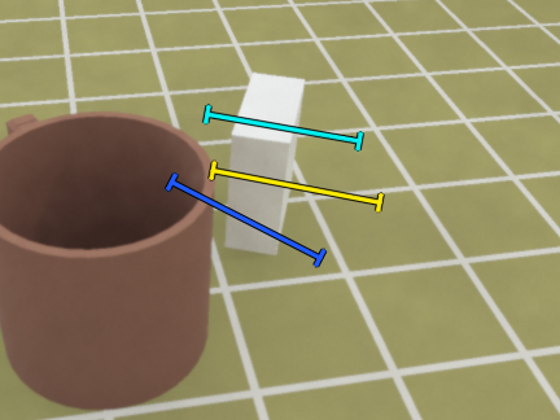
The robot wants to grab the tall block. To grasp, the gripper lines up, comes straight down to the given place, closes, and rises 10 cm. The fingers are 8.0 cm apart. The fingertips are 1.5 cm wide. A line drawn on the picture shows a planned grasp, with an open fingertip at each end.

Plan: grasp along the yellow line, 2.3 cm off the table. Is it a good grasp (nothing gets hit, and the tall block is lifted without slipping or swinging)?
Yes.
